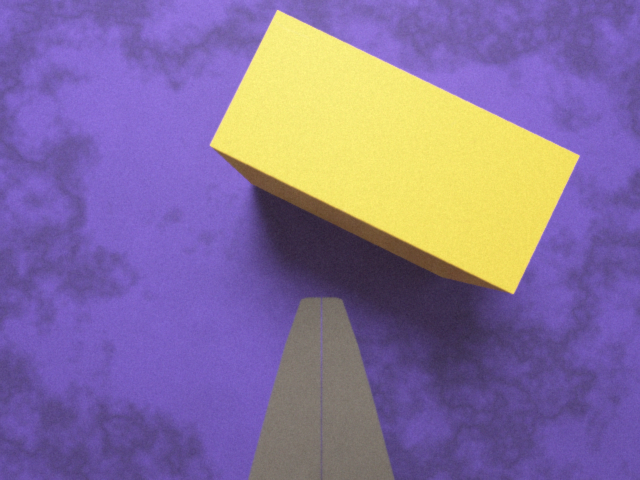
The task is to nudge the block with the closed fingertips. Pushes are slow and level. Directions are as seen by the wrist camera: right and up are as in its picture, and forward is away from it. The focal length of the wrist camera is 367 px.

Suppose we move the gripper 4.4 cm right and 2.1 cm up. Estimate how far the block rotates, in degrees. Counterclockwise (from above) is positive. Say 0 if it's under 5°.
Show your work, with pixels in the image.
The push goes from [321, 305] to [462, 238].
In the image, it goes mostly right.
The center of mass is at [377, 172]. Projected to the push's height, it's at [389, 157].
The push's line passes below the center of mass.
Pushing right, below the center of mass, turns it counterclockwise.
Answer: 14

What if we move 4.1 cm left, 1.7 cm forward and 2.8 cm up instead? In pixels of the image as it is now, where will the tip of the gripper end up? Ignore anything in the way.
[206, 220]

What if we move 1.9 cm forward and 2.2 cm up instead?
[322, 235]

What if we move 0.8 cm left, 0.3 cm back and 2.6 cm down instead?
[296, 393]

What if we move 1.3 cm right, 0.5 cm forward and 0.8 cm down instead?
[360, 327]

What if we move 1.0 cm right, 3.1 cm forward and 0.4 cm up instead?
[346, 282]

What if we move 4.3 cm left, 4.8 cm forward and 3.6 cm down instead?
[224, 366]

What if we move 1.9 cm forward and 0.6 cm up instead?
[321, 279]

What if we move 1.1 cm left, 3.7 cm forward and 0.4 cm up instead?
[293, 278]
